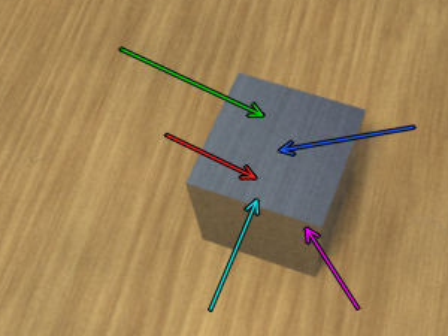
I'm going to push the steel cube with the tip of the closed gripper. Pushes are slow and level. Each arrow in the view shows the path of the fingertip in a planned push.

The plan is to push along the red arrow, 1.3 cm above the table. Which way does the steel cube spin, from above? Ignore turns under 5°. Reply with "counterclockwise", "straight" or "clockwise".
straight
